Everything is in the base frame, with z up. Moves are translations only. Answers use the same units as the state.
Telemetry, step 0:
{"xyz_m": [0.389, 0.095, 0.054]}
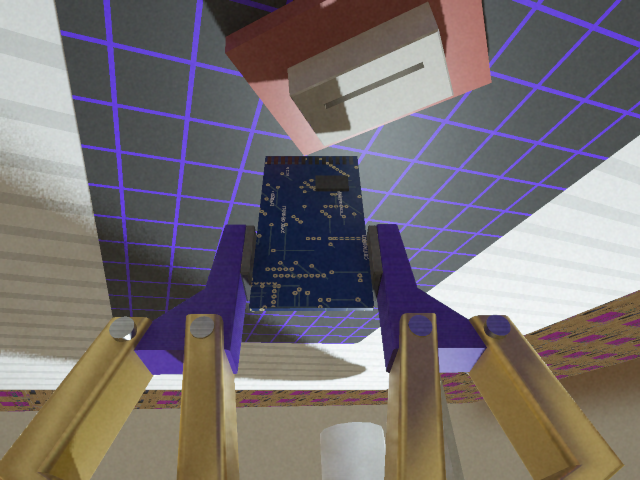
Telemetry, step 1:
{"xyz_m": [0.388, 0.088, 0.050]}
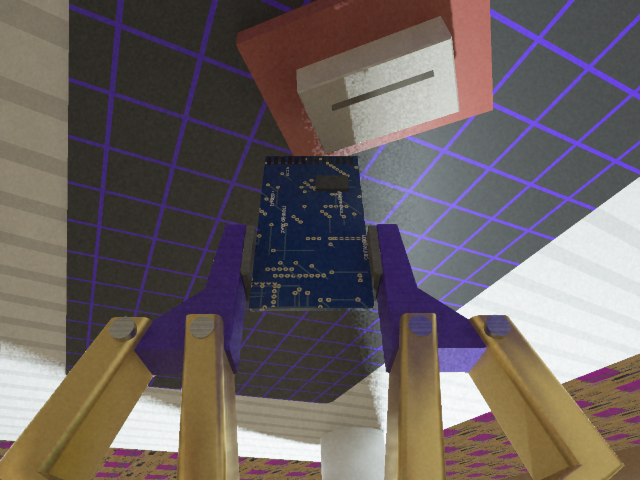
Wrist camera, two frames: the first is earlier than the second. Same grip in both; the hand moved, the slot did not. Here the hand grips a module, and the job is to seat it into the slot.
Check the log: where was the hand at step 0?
[0.389, 0.095, 0.054]
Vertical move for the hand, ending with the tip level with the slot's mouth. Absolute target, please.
[0.388, 0.088, 0.049]
